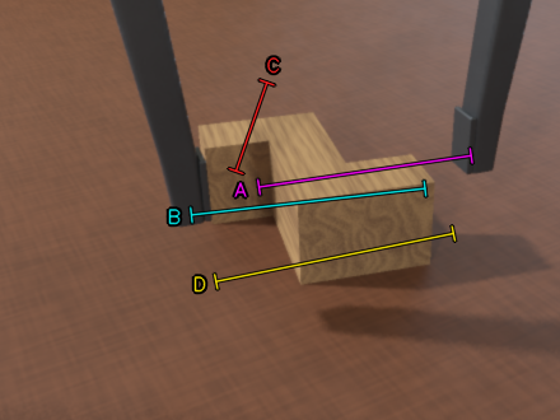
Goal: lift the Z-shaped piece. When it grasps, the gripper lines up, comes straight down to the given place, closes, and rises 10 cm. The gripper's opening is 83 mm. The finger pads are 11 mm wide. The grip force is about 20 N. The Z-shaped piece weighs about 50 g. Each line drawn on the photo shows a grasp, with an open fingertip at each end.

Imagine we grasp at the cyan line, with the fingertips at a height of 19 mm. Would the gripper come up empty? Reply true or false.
false
